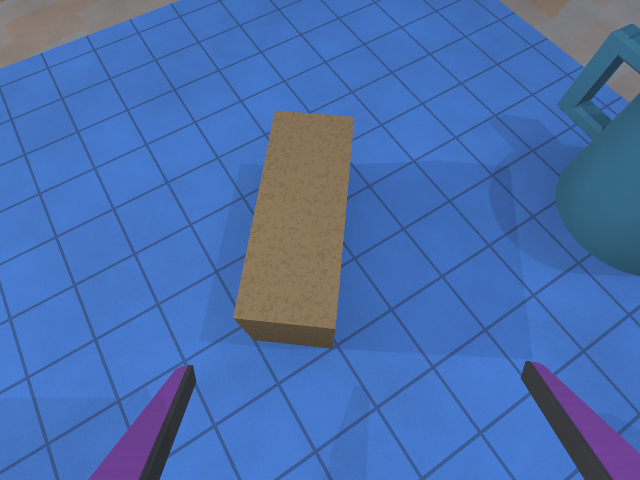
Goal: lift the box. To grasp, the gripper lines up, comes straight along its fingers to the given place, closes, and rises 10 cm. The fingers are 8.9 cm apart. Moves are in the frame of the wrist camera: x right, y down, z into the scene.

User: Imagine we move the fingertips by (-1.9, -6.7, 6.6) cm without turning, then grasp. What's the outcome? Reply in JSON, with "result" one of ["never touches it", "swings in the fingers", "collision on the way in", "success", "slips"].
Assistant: {"result": "success"}

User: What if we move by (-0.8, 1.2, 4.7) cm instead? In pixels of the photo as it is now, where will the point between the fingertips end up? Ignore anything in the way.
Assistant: (325, 360)

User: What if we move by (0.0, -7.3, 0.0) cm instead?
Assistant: (358, 102)

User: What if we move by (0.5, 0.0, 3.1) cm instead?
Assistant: (363, 340)

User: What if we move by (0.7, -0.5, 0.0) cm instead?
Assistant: (384, 352)

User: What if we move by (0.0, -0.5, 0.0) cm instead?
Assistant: (358, 353)

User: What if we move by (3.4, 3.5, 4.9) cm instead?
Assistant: (432, 416)

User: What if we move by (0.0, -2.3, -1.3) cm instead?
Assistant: (364, 291)

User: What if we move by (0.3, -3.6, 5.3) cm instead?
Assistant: (352, 239)
